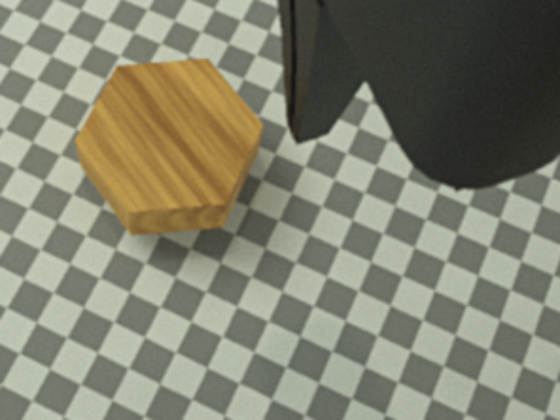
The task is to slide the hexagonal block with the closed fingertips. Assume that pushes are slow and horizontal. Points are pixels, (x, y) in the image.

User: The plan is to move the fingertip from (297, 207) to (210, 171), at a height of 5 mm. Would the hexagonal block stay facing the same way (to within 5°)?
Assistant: Yes
